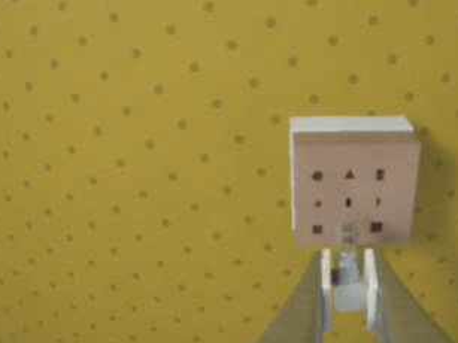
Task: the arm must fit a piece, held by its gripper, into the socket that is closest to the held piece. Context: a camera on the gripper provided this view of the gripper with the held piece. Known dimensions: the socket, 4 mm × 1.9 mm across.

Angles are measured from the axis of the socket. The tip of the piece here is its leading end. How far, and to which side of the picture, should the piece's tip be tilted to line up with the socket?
5° to the left
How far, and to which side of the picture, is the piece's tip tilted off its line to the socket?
5° to the right
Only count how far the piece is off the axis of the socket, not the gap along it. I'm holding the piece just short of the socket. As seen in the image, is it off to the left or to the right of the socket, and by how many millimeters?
To the left, 2.3 mm
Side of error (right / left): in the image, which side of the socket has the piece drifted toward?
Left
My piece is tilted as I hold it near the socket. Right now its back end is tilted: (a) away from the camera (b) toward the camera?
b
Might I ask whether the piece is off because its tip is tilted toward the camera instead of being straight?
No
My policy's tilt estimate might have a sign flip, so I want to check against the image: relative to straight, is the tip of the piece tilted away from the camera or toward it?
The tip is tilted away from the camera.
